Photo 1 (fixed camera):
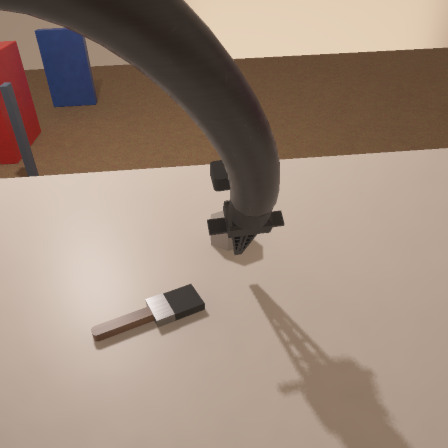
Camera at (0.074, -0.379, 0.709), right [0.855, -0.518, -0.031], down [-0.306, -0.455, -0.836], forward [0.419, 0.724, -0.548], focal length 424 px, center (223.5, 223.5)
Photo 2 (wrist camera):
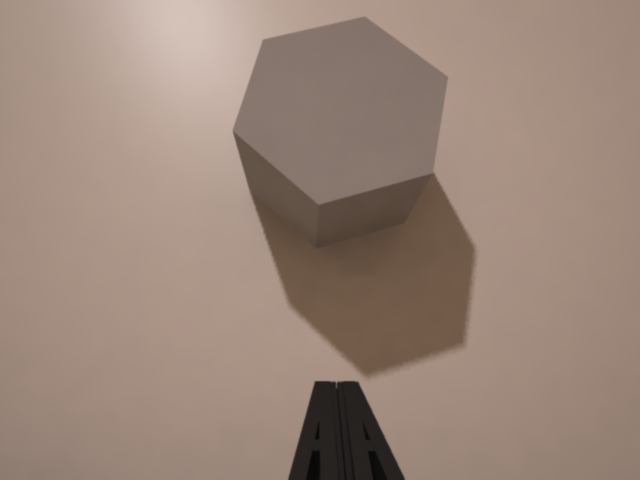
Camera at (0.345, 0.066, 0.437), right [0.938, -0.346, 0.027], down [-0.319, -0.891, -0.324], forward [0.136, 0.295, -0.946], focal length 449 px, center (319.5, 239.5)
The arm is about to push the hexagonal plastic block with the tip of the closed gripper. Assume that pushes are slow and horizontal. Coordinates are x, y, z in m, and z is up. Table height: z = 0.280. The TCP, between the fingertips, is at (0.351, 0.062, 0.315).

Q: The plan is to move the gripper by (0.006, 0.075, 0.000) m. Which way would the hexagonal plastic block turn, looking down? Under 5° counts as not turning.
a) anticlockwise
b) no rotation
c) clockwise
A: c
